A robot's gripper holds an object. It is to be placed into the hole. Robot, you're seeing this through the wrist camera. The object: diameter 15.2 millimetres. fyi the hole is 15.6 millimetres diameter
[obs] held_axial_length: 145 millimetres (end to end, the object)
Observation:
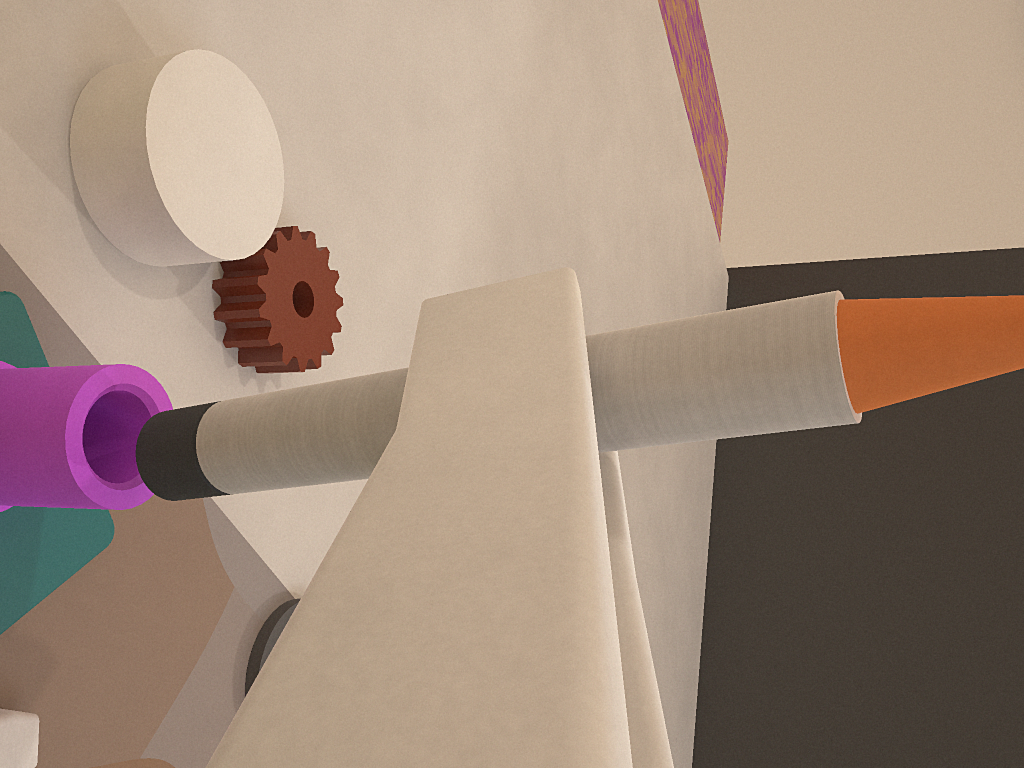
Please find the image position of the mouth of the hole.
(125, 436)
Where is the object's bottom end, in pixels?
(169, 456)
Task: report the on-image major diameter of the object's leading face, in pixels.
78
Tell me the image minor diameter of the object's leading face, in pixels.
62
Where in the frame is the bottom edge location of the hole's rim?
(123, 483)
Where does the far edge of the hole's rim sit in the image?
(159, 437)
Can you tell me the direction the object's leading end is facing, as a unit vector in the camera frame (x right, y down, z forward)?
[-0.87, 0.14, 0.46]
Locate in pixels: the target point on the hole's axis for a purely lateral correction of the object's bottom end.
(154, 436)
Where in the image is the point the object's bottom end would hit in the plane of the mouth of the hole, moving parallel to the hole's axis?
(139, 455)
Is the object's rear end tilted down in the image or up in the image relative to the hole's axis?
up
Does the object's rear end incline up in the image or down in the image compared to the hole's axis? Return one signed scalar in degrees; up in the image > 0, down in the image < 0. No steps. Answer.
6
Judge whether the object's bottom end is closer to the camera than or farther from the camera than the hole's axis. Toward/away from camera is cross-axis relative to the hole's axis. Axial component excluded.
farther
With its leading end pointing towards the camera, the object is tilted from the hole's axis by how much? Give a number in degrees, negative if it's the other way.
-6
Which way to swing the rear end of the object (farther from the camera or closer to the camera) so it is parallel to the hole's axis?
farther
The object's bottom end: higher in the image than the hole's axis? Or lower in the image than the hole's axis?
lower
